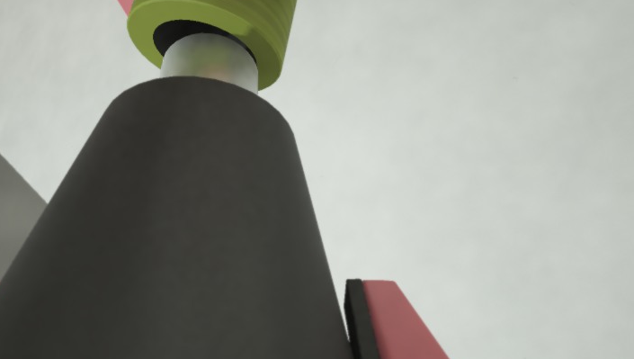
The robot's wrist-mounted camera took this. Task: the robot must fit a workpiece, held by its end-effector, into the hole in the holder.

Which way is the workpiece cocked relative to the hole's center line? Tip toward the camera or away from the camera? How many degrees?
Away, 21°
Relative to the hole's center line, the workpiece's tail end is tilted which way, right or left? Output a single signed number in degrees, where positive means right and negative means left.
5
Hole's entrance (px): (205, 54)
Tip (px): (211, 71)
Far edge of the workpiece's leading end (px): (203, 102)
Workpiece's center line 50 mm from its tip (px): (182, 304)
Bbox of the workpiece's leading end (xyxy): [165, 33, 256, 104]
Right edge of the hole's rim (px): (255, 71)
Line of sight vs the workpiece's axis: 41°
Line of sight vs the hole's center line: 60°
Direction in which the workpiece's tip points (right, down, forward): [-0.01, -0.83, 0.55]
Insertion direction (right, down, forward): [0.19, -0.95, 0.26]
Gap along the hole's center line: 3.5 mm
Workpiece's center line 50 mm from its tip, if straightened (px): (146, 316)
